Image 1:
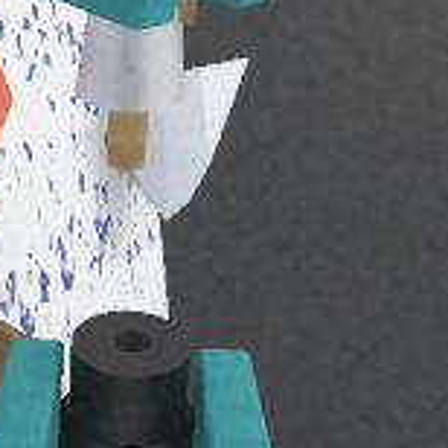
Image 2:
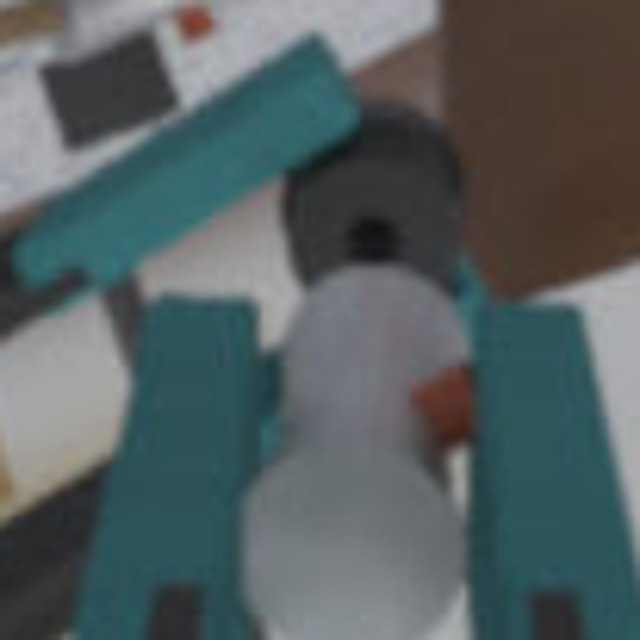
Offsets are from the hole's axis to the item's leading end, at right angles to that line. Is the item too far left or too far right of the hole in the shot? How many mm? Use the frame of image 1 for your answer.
Left, 2 mm
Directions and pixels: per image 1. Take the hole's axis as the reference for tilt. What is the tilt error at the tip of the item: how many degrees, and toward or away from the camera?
4° away from the camera
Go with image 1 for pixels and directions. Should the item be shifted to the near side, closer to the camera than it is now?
Yes
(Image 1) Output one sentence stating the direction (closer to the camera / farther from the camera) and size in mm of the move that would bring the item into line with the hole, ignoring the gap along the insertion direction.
Move it 3 mm closer to the camera.
